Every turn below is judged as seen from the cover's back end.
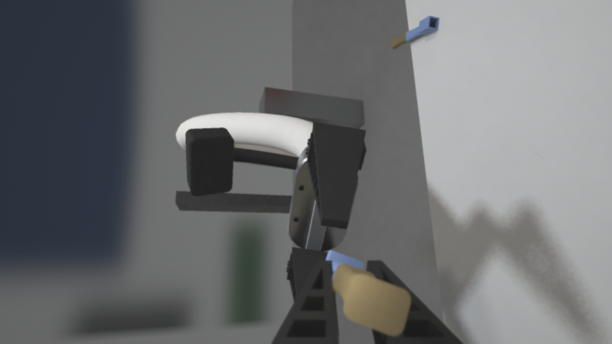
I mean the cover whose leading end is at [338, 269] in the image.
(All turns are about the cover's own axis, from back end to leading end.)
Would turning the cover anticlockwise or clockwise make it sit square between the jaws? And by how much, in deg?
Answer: 20° anticlockwise
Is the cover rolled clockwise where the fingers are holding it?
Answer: Yes
